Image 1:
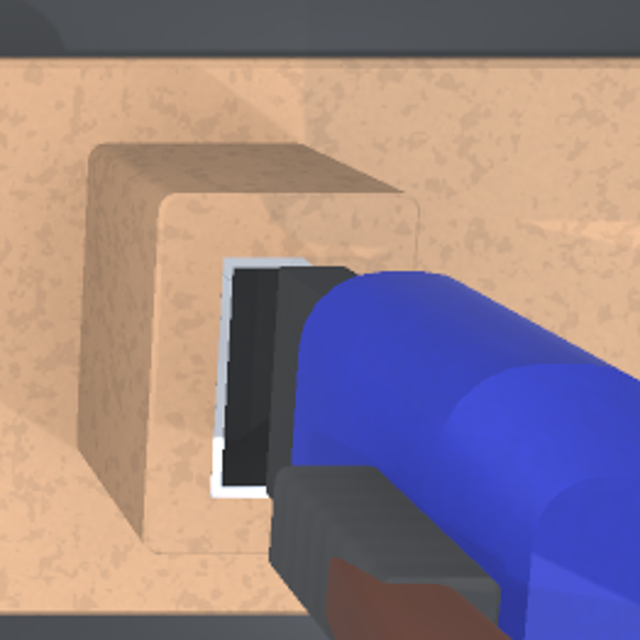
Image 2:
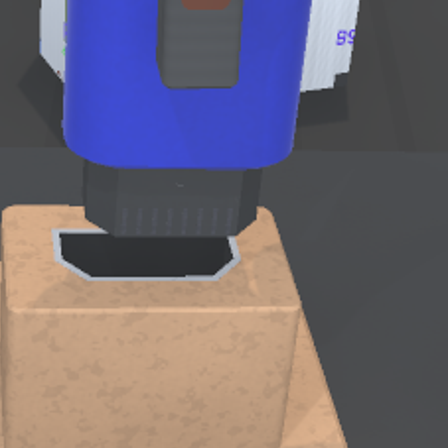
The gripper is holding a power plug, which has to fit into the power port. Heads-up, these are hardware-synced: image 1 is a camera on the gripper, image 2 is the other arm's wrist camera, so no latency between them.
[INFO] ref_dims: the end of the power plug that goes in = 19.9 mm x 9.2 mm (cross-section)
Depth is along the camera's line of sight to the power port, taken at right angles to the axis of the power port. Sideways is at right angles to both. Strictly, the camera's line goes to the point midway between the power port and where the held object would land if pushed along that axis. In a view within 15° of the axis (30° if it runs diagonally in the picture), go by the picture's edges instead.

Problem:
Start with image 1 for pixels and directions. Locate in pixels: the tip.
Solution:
[325, 379]

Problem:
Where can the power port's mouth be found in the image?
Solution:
[281, 378]

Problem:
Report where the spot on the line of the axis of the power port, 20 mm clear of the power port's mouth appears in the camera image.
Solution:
[394, 476]

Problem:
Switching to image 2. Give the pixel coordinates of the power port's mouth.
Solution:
[147, 254]

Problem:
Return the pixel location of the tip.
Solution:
[170, 217]

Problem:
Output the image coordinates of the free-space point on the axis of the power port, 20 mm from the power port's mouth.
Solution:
[159, 104]

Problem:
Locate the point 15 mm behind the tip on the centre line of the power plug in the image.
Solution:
[180, 102]

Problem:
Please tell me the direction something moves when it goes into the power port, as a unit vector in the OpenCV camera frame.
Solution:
[-0.11, 0.83, 0.55]

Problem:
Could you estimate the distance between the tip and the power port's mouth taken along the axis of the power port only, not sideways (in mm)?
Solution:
6 mm

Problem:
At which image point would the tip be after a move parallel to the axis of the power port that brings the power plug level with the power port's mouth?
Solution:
[167, 259]

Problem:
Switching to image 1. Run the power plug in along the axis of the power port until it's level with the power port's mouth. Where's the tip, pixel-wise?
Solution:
[295, 355]
